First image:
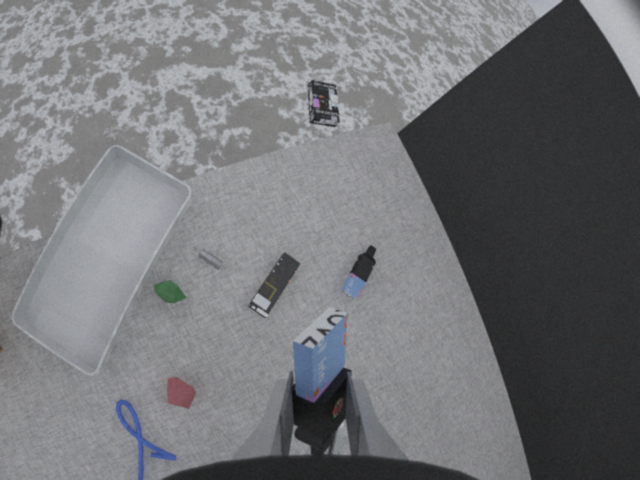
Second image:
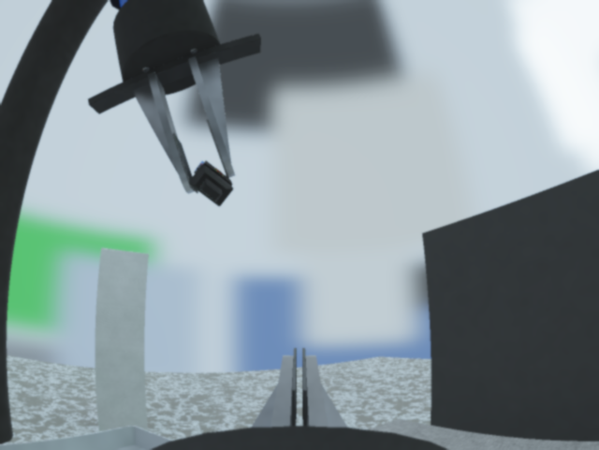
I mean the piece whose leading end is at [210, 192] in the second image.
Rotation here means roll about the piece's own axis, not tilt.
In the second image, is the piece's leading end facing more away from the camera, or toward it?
toward
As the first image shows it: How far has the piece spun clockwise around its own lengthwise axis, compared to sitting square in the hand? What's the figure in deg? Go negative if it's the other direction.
31.1
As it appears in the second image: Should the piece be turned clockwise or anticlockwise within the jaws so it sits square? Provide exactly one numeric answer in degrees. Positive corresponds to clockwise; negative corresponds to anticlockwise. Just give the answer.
31.1
